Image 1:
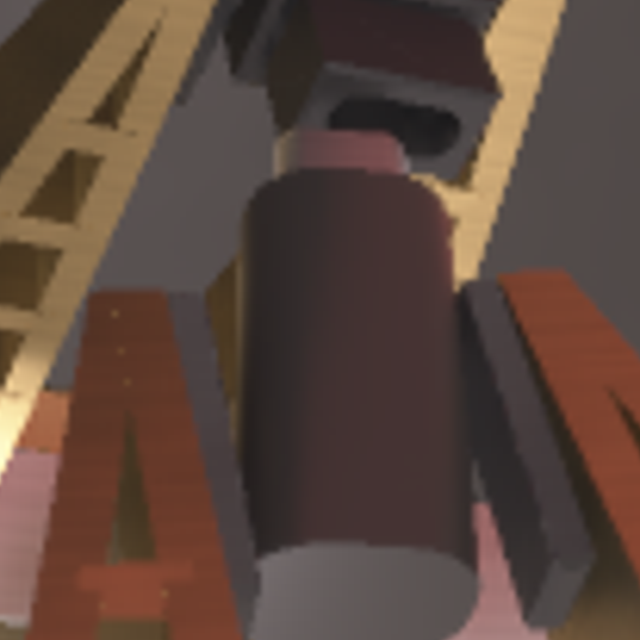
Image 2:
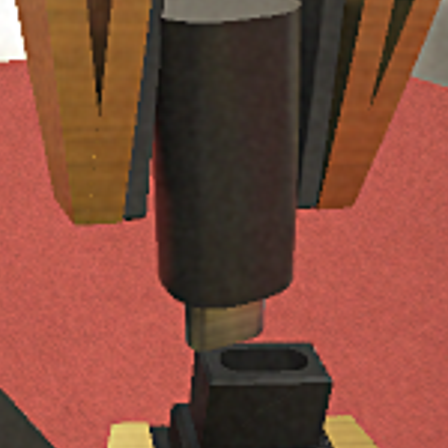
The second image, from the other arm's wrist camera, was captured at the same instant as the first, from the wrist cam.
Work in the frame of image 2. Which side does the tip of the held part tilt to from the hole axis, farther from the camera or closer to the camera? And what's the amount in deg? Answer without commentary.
Farther, 7°
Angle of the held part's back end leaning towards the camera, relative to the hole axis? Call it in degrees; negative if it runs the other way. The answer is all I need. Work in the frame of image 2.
7
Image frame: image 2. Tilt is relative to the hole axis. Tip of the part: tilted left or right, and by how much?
Right by 5°
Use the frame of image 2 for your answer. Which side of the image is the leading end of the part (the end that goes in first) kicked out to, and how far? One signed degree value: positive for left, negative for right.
-5°
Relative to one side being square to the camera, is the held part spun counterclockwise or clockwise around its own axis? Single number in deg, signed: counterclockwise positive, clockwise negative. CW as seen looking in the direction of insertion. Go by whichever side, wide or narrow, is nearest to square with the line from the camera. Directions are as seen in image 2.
26
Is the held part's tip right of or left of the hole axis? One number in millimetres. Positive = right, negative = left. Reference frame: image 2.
-4.1
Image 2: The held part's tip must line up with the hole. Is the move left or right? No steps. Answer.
Right
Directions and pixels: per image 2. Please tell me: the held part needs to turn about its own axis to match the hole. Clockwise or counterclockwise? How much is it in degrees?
Clockwise, 14°
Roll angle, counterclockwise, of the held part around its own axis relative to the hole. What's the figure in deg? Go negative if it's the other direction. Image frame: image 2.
14
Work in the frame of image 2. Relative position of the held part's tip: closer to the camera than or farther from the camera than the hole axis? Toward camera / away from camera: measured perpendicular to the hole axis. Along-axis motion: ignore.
Closer
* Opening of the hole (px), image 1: (394, 128)
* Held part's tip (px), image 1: (339, 148)
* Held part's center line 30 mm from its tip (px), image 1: (353, 570)
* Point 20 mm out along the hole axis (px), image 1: (467, 365)
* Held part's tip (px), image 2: (225, 335)
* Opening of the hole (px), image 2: (264, 359)
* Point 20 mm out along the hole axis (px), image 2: (291, 165)
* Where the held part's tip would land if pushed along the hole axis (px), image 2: (221, 361)
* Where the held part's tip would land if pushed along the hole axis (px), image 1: (330, 118)
